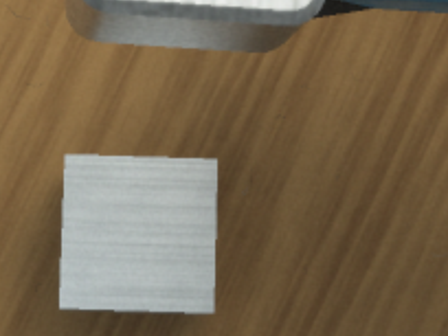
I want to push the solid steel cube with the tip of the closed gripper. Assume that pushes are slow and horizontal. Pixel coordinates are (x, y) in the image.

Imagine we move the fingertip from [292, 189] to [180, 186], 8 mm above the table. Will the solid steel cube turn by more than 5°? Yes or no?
Yes
